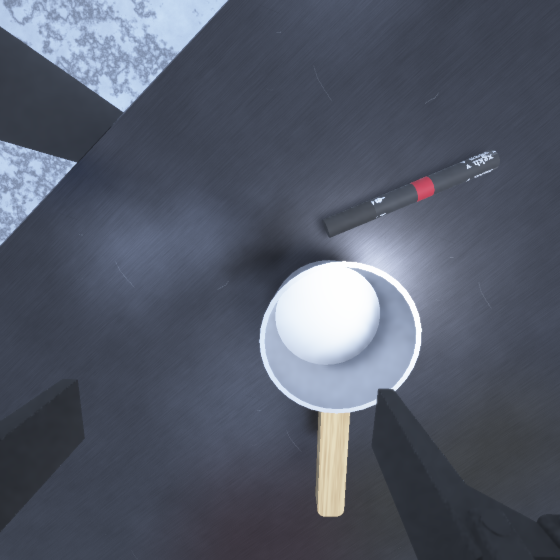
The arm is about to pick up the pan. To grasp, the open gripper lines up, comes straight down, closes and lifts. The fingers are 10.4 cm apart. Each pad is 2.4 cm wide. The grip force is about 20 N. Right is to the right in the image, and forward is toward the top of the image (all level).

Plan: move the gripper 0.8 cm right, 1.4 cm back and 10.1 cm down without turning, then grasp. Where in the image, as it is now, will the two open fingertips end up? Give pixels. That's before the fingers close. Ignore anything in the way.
[191, 335] and [338, 339]

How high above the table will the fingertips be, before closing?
5.8 cm

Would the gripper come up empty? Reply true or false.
true

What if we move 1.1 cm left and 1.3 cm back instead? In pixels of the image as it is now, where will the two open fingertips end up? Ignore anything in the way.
[55, 441] and [341, 449]

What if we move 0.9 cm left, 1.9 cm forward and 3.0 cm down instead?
[100, 328] and [335, 336]

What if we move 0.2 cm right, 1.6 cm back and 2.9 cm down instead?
[132, 400] and [356, 407]

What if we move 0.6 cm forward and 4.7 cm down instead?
[142, 339] and [345, 346]

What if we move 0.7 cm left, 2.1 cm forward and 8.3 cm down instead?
[155, 294] and [321, 299]

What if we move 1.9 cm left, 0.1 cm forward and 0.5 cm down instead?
[39, 398] and [318, 406]

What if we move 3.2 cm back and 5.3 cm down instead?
[153, 399] and [340, 405]

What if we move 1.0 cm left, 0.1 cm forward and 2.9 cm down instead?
[102, 367] and [331, 374]
